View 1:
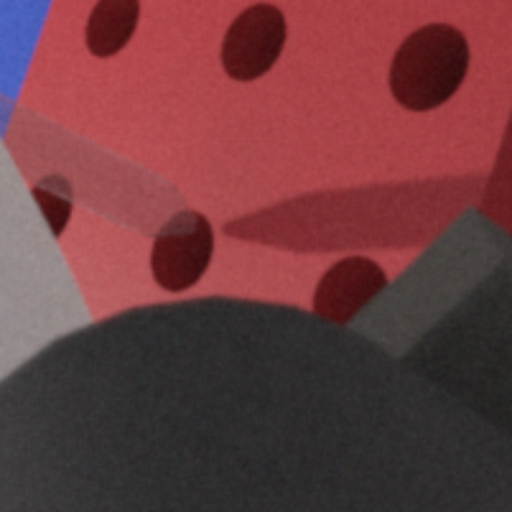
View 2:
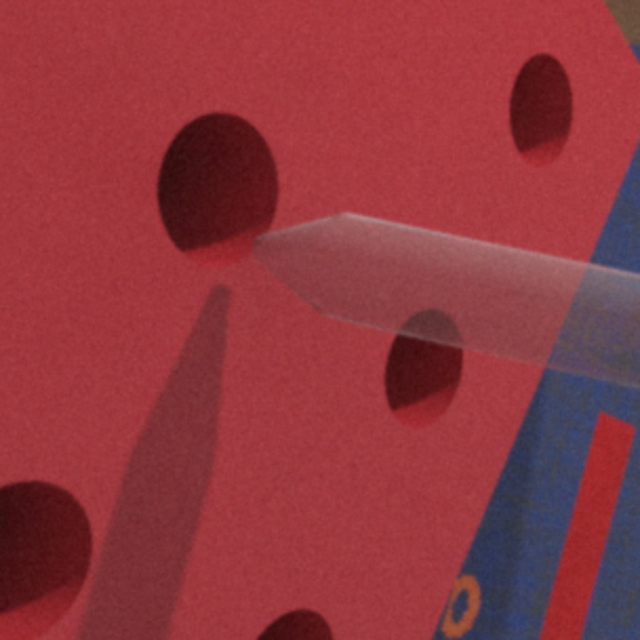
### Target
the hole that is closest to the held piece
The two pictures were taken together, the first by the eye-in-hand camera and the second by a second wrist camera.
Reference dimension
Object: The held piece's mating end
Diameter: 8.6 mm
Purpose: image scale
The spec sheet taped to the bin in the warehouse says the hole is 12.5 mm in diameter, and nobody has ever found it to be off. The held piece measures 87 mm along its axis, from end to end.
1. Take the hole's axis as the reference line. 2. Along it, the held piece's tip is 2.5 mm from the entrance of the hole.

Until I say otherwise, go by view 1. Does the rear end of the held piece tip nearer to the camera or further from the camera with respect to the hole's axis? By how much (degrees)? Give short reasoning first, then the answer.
Tip at [191, 225]
30 mm back along its center line: [45, 153]
If it were straight, that would be at [38, 163]
The difference has a component of 2.6 px nearer to the camera
At about 4.69 px/mm, that's 2.6 / 4.69 = 0.6 mm
Its rear end leans asin(0.6 / 30) = 1° that way, so its tip points further from the camera
Answer: 1° nearer
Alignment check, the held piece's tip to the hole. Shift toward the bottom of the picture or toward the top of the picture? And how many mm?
3.9 mm down
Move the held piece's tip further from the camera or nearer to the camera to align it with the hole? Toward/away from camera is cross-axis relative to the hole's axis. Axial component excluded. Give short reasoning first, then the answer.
View 1: tip at [191, 225], hole at [181, 251]
View 2: tip at [260, 248], hole at [221, 190]
Let g be the gap along the axis, d the offset away from view 1's camera, and s the offset downward in view 1
s ≈ -3.9 mm
In view 1 it looks 0.1 mm out along the axis: 0.72 g + 0.69 d + 0.01 s = 0.1
In view 2 it looks 4.2 mm across the axis (down is positive): -0.86 d - 0.51 s = 4.2
Solving: g = 2.7 mm, d = -2.6 mm
Answer: further
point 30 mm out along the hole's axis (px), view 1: [30, 191]
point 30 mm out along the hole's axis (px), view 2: [549, 243]
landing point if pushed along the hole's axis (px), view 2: [235, 243]
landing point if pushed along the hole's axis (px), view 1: [202, 230]
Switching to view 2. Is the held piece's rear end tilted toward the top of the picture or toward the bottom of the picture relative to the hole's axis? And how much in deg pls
2° down
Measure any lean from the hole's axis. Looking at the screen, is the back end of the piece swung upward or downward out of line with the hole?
downward
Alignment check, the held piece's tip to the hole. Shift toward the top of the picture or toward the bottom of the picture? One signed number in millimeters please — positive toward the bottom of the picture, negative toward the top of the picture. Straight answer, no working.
-4.1
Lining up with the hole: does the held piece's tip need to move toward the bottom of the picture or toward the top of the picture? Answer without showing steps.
up
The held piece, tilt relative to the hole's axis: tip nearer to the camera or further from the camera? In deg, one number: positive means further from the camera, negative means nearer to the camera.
-2
